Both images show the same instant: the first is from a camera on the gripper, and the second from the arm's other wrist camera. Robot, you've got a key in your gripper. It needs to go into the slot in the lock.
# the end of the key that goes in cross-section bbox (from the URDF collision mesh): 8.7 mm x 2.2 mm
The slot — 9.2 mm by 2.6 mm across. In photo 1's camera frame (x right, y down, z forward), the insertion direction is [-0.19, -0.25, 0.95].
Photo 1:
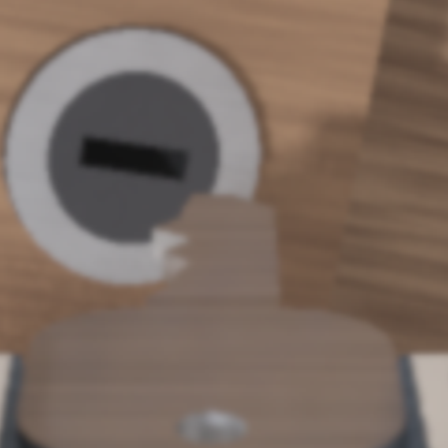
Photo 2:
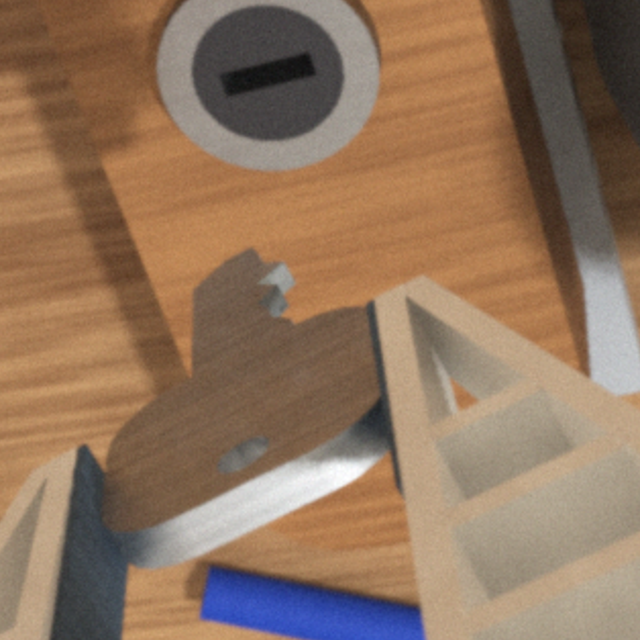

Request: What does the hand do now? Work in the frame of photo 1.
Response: Swing the key's tail end 12° right and 9° up in the image, pivoting on its leading end. Turn it 11° clockwise, as seen from its tail end. Move the key 0.16 cm down in the image. Then push it straight in.
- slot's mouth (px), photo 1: (134, 158)
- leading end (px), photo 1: (211, 207)
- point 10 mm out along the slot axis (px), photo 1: (155, 179)
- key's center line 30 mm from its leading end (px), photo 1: (211, 377)
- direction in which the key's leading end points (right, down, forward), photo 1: [0.01, -0.40, 0.91]
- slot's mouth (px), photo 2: (267, 74)
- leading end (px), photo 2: (244, 264)
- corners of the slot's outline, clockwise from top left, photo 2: (218, 74), (309, 51), (317, 75), (226, 96)
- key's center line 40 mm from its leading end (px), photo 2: (254, 470)
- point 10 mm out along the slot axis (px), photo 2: (259, 126)
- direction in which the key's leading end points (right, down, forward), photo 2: [-0.01, -0.40, 0.92]
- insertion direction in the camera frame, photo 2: [0.10, -0.60, 0.79]
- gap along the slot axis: 3.05 cm
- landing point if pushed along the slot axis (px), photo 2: (272, 89)
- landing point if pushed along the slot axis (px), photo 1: (137, 139)
